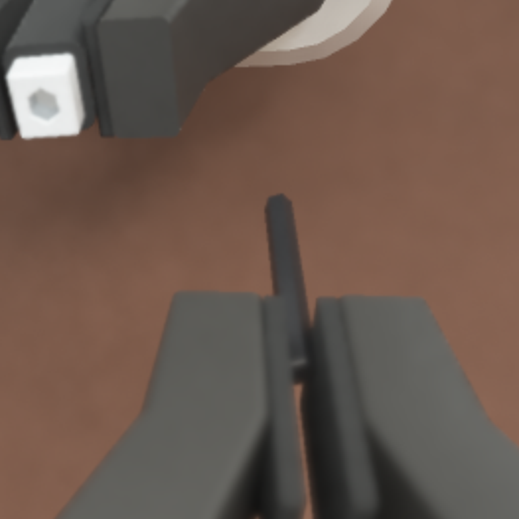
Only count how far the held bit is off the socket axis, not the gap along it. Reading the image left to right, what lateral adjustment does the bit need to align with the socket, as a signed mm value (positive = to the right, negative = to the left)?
-30.3 mm
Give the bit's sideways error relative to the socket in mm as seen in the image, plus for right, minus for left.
+30.3 mm
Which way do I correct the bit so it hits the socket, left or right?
left
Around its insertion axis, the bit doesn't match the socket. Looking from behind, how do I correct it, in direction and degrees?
Counter-clockwise by 16°
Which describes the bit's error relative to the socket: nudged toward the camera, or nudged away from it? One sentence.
It's nudged away from the camera.
